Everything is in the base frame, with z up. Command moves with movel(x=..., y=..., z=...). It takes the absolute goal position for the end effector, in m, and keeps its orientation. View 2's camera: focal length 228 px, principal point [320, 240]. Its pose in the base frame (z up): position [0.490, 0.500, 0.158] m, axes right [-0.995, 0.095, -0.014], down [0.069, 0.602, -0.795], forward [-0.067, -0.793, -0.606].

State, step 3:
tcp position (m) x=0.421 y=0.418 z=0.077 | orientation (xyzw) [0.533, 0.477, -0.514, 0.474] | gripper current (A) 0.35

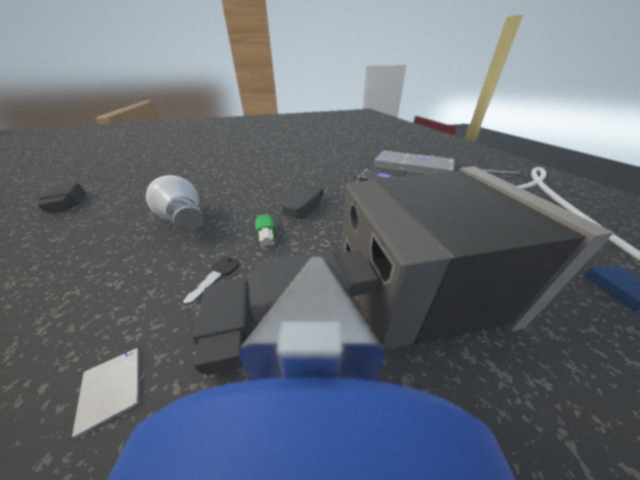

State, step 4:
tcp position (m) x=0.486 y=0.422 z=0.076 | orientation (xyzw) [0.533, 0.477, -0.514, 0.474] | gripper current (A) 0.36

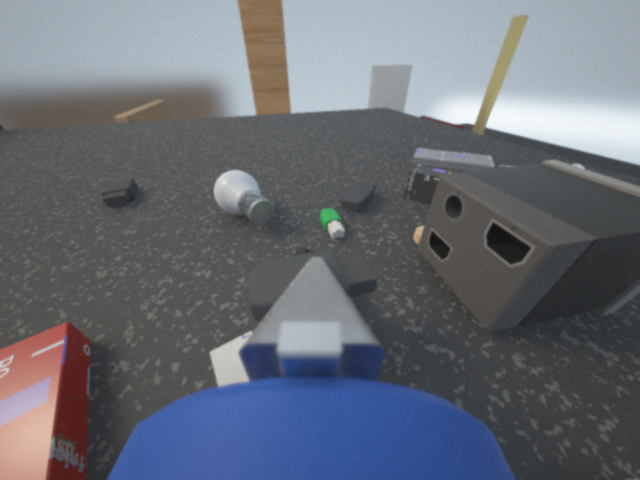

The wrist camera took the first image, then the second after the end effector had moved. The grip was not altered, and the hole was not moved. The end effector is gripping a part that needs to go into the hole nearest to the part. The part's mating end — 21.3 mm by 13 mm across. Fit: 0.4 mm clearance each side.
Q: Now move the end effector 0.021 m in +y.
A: movel(x=0.486, y=0.443, z=0.076)
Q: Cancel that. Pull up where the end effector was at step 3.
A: x=0.421 y=0.418 z=0.077
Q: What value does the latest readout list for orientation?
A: [0.533, 0.477, -0.514, 0.474]
